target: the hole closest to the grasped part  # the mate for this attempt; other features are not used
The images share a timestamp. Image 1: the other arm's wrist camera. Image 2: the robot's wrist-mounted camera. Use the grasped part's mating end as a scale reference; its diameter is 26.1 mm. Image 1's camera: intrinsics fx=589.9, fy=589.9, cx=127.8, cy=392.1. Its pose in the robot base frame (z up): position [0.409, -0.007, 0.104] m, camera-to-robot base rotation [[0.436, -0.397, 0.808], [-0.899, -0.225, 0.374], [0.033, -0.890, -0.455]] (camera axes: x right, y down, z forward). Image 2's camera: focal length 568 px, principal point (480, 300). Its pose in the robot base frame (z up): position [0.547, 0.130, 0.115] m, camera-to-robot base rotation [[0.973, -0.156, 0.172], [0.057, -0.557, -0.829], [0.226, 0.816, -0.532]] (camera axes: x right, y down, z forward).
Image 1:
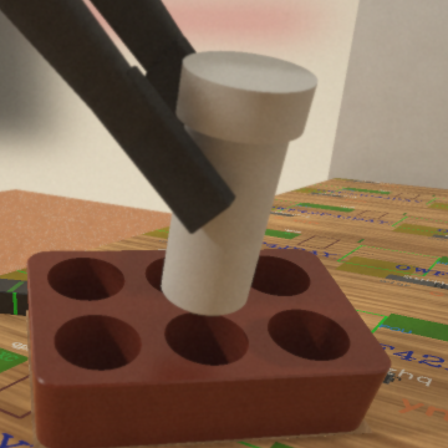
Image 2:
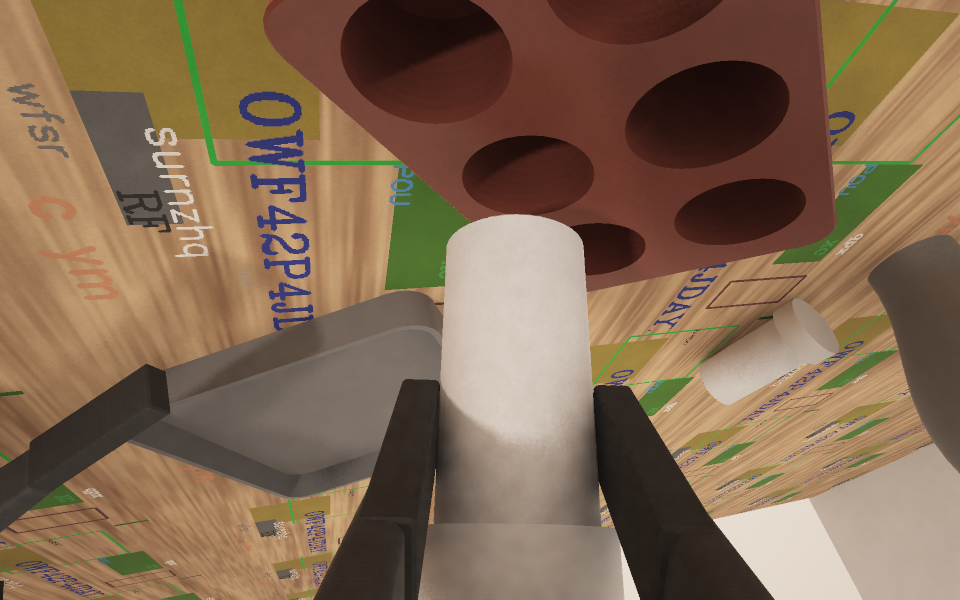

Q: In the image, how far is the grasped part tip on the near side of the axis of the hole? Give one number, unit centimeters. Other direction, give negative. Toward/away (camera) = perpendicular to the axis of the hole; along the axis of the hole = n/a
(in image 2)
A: 0.4
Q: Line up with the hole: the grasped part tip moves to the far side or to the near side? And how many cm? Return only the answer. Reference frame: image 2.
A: 0.4 cm to the far side
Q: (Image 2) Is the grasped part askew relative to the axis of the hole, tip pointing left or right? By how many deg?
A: 0 degrees
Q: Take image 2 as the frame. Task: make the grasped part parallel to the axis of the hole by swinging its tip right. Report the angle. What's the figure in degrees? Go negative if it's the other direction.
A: 0
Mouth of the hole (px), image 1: (206, 337)
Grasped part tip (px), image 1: (203, 292)
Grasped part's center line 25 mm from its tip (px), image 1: (219, 215)
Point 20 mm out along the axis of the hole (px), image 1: (218, 285)
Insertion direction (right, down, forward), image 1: [-0.08, 0.72, 0.69]
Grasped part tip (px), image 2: (514, 247)
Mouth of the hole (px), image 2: (527, 179)
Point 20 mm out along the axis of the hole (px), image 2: (528, 263)
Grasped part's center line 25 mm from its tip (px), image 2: (515, 372)
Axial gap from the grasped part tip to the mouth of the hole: 1.8 cm
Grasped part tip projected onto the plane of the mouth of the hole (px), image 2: (514, 169)
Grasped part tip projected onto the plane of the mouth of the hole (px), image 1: (194, 339)
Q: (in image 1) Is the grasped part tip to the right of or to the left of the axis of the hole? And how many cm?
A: 0.4 cm left
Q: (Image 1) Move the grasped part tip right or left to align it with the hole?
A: Right
